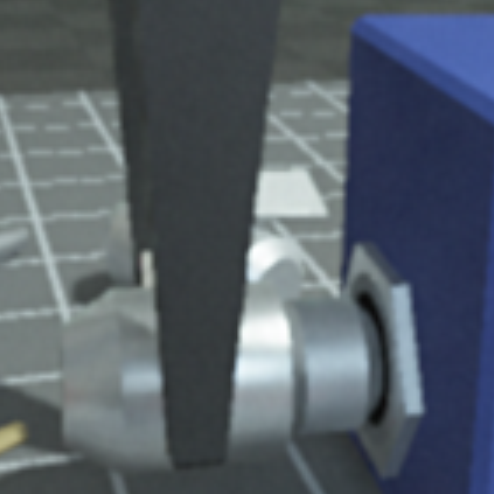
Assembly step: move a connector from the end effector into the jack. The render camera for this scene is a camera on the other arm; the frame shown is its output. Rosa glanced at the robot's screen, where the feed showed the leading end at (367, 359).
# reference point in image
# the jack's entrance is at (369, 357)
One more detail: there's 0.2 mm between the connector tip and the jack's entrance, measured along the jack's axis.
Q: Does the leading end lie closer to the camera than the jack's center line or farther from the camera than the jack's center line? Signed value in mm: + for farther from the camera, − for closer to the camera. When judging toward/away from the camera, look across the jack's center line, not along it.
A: 0
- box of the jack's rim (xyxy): [350, 289, 390, 426]
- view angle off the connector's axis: 74 degrees
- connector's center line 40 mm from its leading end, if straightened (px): (83, 385)
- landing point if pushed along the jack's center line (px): (369, 359)
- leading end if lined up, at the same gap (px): (368, 358)
